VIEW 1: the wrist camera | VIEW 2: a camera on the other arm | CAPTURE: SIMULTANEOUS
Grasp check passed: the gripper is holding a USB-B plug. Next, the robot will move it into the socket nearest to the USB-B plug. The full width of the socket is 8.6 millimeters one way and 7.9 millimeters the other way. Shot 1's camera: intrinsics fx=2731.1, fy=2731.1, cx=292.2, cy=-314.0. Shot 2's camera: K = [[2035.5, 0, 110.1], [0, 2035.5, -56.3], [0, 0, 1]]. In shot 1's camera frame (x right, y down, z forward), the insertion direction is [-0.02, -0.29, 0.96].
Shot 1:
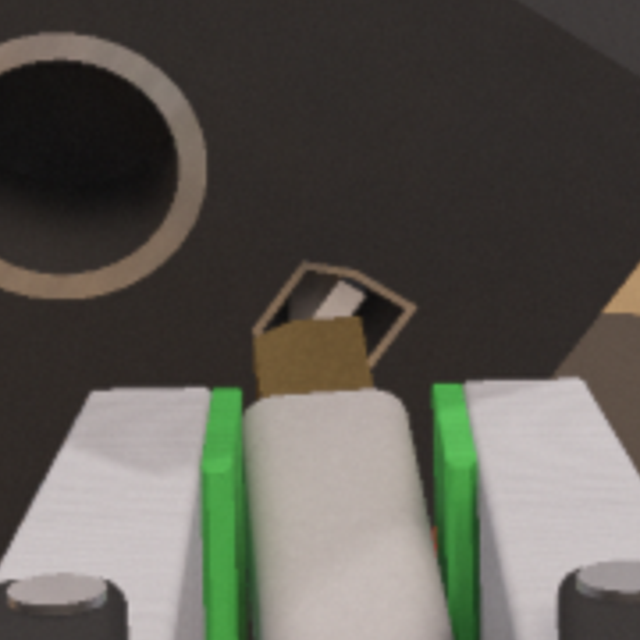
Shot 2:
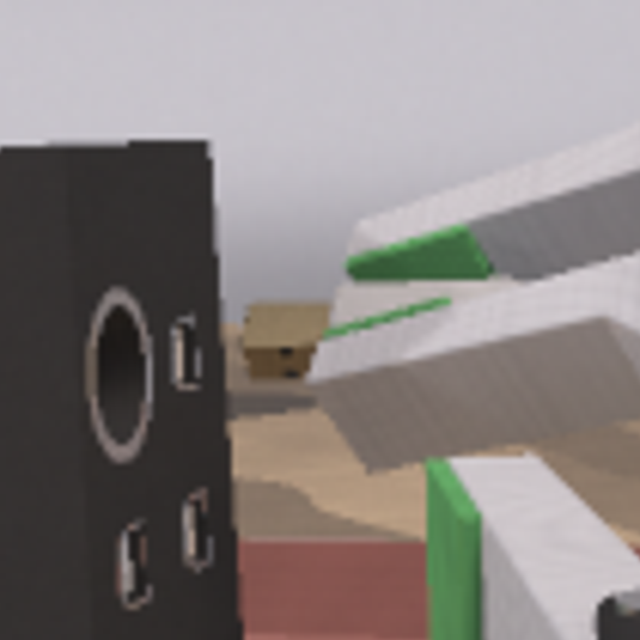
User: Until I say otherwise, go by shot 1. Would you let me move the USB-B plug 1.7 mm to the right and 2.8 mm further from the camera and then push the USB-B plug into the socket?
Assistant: No. Swing the USB-B plug's tail end 3° to the left and 3° nearer to the camera, pivoting on its leading end. Roll it 35° clockwise, as seen from its tail end. Then make that move, and push it straight in.

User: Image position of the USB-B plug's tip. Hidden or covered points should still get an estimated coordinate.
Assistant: (307, 367)

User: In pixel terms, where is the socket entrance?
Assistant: (328, 326)

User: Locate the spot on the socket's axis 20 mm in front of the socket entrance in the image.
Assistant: (338, 482)

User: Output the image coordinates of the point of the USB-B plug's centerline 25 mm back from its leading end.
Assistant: (343, 601)

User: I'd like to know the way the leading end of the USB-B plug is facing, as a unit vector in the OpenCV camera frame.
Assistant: [-0.08, -0.33, 0.94]

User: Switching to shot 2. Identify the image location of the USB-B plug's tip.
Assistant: (249, 345)

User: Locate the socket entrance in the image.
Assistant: (185, 354)

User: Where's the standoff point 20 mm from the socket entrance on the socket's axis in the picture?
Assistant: (328, 350)

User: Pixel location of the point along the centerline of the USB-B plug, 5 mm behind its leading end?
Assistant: (286, 344)

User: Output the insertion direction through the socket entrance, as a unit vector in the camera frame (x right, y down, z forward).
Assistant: [-0.92, 0.10, 0.37]

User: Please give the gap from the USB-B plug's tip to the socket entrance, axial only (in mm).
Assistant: 10.2 mm

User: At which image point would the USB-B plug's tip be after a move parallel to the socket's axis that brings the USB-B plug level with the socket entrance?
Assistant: (176, 347)

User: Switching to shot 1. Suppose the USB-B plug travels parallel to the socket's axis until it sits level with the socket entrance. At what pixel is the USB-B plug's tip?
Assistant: (303, 293)

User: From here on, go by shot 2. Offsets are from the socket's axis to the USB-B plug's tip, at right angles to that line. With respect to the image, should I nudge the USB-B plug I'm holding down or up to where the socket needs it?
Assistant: down
